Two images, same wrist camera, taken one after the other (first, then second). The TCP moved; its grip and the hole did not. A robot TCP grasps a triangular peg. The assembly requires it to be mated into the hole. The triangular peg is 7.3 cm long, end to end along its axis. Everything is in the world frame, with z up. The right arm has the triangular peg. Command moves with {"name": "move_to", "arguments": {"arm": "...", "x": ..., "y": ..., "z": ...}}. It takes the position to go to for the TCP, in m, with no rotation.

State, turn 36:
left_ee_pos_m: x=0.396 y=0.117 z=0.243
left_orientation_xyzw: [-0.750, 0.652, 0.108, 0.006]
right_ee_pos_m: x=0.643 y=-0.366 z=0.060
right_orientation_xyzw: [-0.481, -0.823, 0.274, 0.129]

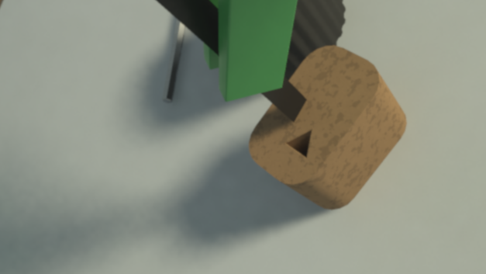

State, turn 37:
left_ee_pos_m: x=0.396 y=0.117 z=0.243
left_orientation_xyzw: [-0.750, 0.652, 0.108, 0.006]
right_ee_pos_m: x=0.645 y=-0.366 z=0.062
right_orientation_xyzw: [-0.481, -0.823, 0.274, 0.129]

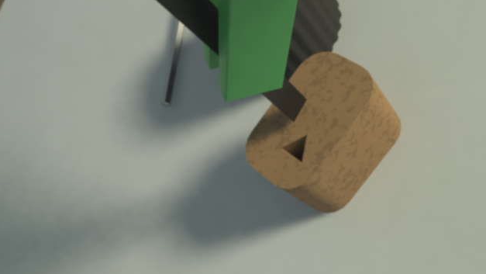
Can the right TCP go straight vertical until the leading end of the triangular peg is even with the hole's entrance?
{"name": "move_to", "arguments": {"arm": "right", "x": 0.645, "y": -0.366, "z": 0.060}}
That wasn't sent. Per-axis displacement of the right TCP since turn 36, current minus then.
x=0.002 y=0.000 z=0.002
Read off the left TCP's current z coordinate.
0.243
